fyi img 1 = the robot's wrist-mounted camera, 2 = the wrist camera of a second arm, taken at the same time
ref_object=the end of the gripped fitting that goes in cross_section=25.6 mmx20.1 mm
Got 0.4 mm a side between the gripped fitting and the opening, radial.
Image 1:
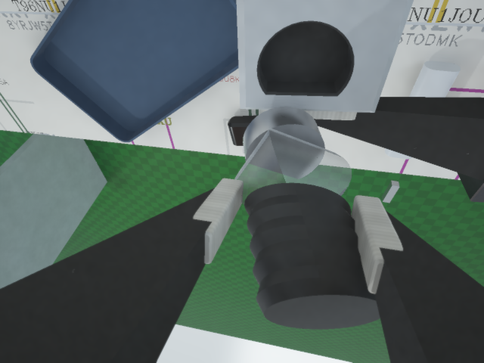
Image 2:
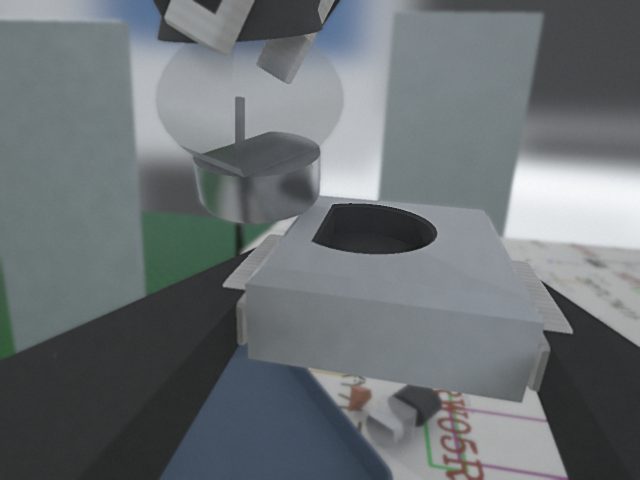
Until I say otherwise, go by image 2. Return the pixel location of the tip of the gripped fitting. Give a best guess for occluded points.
(261, 195)

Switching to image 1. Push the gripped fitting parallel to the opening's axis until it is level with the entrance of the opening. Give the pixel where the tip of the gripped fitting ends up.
(279, 132)

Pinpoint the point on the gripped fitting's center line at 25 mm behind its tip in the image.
(294, 192)

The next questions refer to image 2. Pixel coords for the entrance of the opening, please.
(364, 224)

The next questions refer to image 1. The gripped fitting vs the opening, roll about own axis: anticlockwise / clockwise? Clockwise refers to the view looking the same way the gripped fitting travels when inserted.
clockwise

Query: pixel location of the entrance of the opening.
(304, 70)

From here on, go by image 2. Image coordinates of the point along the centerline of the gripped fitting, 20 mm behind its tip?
(253, 100)

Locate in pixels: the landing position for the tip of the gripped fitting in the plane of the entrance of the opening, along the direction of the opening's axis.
(261, 205)

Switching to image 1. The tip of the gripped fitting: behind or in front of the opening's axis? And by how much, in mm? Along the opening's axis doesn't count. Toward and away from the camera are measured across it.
22.2 mm behind

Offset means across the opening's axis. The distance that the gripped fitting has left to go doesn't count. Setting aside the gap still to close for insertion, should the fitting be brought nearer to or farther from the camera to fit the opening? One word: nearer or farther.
nearer

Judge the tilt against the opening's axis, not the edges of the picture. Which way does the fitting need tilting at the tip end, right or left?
Right

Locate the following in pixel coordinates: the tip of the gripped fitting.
(279, 136)

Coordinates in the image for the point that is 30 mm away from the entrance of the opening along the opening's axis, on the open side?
(311, 137)

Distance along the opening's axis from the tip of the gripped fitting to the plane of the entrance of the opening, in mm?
2.3 mm

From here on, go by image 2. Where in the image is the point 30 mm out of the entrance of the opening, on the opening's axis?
(378, 57)
